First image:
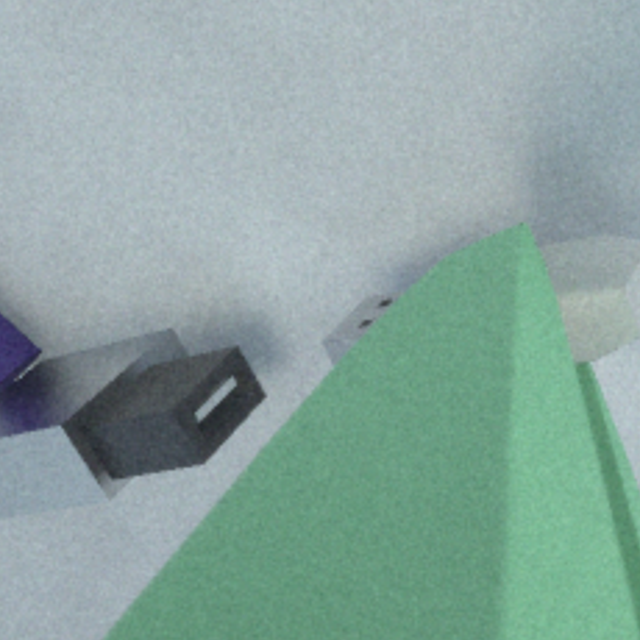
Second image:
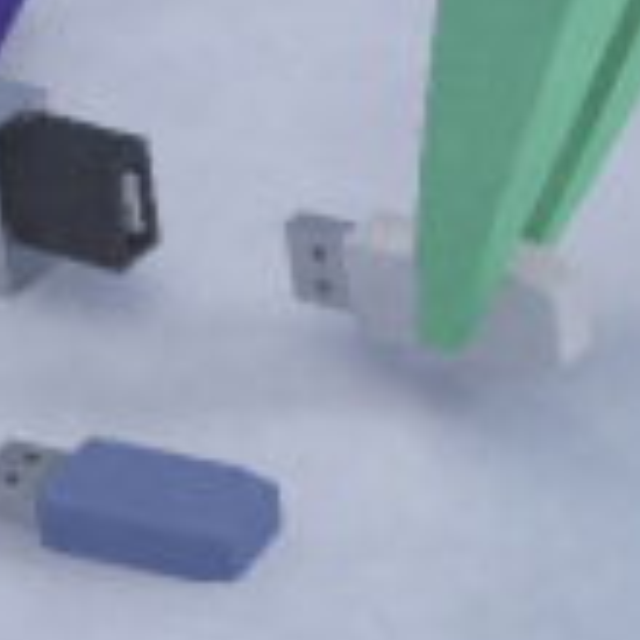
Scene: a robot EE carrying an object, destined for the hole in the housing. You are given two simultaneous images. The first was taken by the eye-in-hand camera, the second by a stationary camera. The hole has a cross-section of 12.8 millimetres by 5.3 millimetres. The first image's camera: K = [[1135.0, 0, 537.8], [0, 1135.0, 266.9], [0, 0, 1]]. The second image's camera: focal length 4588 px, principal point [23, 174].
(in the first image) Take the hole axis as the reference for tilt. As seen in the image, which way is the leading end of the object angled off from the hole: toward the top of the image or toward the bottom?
top
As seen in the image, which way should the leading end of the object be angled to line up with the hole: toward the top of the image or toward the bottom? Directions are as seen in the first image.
bottom
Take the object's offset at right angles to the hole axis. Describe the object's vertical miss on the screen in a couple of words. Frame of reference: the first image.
Too far up
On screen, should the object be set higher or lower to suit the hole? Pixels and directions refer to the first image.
lower
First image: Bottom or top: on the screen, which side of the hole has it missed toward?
top
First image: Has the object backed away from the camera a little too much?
Yes
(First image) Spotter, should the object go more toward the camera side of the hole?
Yes
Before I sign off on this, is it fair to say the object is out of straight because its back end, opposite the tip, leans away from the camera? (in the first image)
No
